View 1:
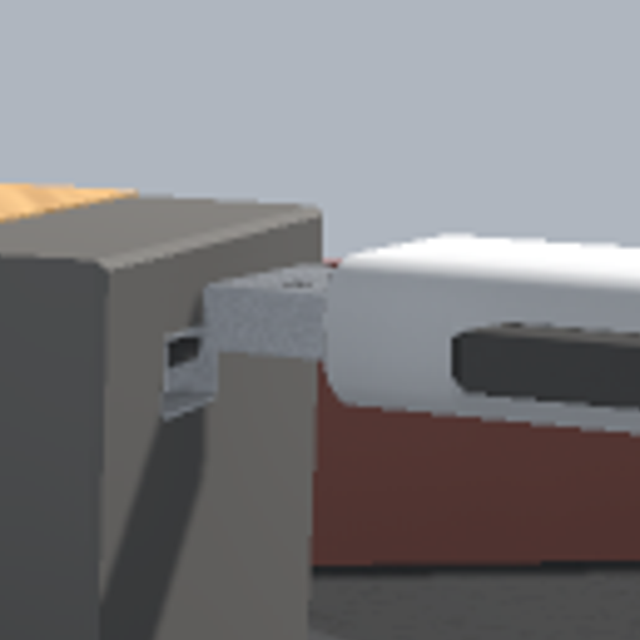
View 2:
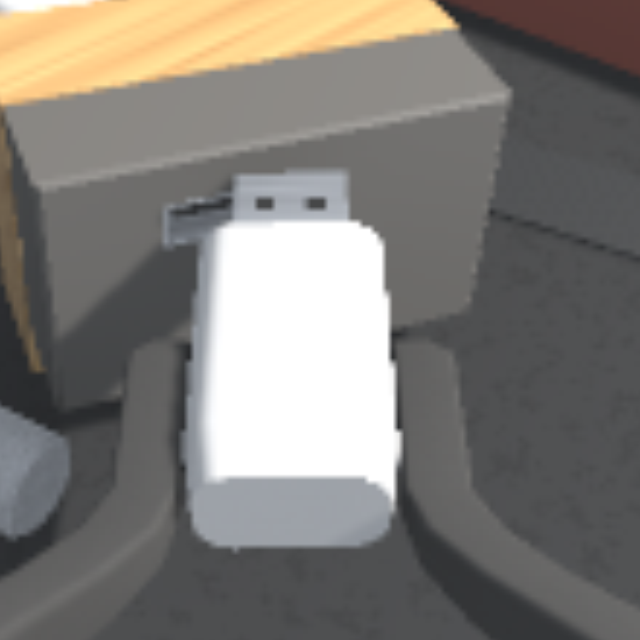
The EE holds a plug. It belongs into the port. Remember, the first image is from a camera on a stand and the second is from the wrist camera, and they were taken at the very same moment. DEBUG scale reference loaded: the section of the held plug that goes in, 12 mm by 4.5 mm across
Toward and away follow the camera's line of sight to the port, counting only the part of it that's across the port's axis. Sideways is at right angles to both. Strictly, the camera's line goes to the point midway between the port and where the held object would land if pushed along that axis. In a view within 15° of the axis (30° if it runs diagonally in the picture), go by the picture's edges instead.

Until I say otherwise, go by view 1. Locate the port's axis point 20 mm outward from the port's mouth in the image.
[478, 388]

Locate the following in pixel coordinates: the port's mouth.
[190, 369]

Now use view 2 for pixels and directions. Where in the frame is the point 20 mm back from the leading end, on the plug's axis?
[290, 311]

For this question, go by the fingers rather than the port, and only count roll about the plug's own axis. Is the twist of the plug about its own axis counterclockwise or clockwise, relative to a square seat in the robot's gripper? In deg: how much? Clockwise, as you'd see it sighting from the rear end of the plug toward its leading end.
1° counterclockwise

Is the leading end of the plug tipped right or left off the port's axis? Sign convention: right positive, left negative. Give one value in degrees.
19

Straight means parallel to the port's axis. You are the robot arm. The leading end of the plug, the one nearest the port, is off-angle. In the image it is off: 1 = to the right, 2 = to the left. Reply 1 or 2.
1

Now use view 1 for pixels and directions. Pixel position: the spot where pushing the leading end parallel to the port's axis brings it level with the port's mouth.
[222, 304]

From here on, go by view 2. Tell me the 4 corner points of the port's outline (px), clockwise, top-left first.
[165, 209], [272, 187], [270, 221], [166, 244]

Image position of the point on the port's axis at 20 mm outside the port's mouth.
[285, 336]

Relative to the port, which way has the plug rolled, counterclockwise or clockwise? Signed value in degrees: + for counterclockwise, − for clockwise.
4

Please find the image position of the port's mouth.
[219, 215]

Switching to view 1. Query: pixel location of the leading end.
[255, 306]

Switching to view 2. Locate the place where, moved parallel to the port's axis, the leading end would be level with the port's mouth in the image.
[283, 176]

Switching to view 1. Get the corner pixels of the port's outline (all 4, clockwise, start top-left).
[165, 341], [217, 325], [214, 394], [163, 414]

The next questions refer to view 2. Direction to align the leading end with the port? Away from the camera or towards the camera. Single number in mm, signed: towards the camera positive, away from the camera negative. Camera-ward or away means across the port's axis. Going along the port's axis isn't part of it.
-0.3

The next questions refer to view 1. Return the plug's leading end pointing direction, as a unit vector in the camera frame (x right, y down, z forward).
[-0.81, -0.12, 0.57]

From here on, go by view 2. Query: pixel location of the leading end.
[290, 188]

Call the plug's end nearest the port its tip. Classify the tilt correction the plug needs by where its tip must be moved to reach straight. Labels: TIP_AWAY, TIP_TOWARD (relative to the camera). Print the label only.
TIP_TOWARD

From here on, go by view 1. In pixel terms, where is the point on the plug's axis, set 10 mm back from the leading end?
[372, 316]

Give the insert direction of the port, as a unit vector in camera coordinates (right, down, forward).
[-0.97, -0.08, 0.23]

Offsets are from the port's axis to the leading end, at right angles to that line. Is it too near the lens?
No

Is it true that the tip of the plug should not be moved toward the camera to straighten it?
No
